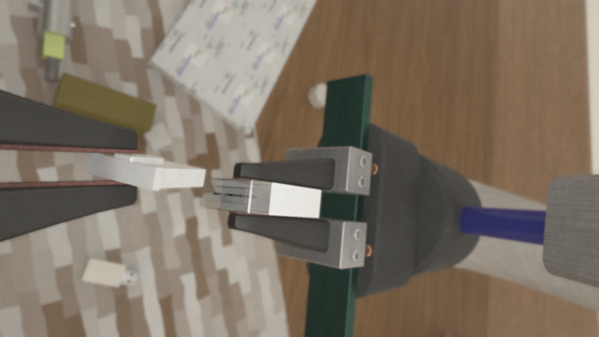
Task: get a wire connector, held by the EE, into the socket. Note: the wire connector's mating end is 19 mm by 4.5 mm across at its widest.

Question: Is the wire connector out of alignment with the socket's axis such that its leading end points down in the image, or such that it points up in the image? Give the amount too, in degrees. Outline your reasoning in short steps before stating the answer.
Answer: Leading end at (177, 171)
10 mm back along its center line: (148, 171)
If it were straight, that would be at (141, 166)
The difference has a component of 4.0 px down in the image
At about 4.02 px/mm, that's 4.0 / 4.02 = 1.0 mm
Its tail end leans asin(1.0 / 10) = 6° that way, so its leading end points up in the image
So: Up, 6 degrees
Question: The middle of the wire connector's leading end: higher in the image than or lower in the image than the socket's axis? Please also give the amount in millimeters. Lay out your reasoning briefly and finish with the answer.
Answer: Leading end at (177, 171), socket at (223, 194)
Gap along the axis ≈ 16.3 mm
Pushed straight in, it lands at (224, 178)
Its miss has a component of 15.6 px up in the image
Scale that way ≈ 3.29 px/mm
Offset = 15.6 / 3.29 = 4.7 mm
So: Higher, 4.7 mm
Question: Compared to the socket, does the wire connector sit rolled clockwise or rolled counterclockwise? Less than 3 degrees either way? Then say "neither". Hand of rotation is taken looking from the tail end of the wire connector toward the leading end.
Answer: Clockwise
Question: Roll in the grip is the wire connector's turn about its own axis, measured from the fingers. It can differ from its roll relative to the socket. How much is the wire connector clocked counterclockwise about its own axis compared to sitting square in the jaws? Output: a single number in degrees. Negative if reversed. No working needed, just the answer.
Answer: -10
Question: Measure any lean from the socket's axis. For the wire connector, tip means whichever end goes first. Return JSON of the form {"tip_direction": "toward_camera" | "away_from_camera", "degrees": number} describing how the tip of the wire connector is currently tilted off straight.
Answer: {"tip_direction": "away_from_camera", "degrees": 18}
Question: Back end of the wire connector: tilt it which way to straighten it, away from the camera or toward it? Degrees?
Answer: Away from the camera, 18°
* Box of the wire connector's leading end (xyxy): [150, 157, 206, 186]
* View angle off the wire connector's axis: 42 degrees
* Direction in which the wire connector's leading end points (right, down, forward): [0.40, 0.01, 0.92]
